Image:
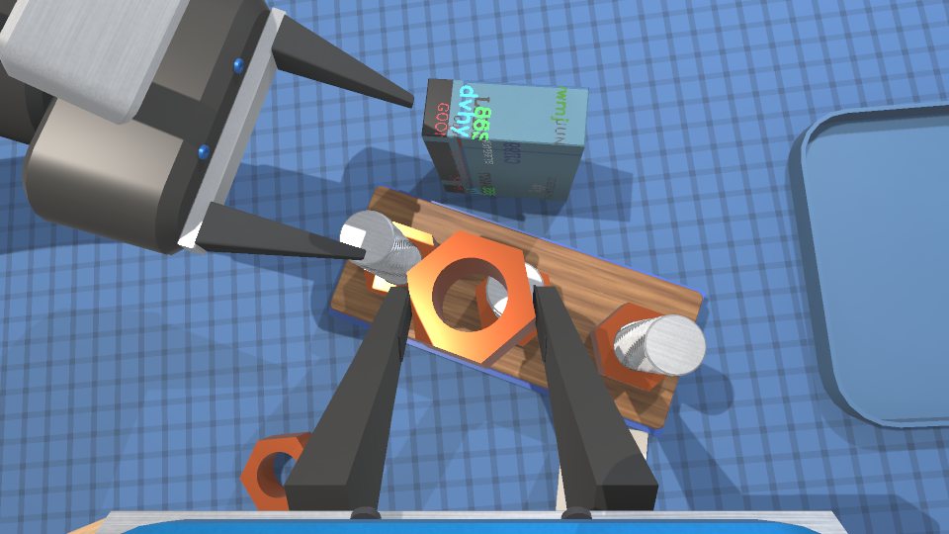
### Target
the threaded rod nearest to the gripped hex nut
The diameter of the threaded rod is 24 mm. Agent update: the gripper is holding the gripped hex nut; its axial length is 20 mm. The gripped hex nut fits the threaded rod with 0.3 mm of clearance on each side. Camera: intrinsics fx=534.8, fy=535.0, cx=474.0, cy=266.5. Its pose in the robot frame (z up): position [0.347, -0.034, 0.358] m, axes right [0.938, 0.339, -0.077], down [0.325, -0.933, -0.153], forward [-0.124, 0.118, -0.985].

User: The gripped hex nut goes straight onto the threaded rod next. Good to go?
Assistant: No. Tilt the gripped hex nut's back end 2 deg right and 7 deg down in the image, pivoting on its leading end. Shift the gripped hex nut 13.8 mm right and 8.7 mm up in the image. Then push it straight on.

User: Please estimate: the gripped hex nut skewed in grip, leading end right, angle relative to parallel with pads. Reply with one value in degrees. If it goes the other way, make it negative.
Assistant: +6

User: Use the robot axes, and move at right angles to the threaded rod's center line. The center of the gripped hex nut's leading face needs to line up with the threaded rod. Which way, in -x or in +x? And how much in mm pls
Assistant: 10.0 mm +x

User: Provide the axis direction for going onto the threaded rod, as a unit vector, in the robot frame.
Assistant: [0.00, 0.00, -1.00]

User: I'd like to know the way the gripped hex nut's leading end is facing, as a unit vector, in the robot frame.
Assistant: [0.08, -0.11, -0.99]
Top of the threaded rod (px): (515, 289)
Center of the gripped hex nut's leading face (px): (476, 307)
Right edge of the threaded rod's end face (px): (542, 288)
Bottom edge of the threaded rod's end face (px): (515, 316)
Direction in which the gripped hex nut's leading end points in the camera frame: [0.11, 0.28, 0.95]

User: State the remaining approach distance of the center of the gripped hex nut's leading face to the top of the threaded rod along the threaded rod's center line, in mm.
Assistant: Hard to tell from nearly end-on: probably 12 to 34 mm. A look from the side would help.
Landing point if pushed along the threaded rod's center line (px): (480, 311)
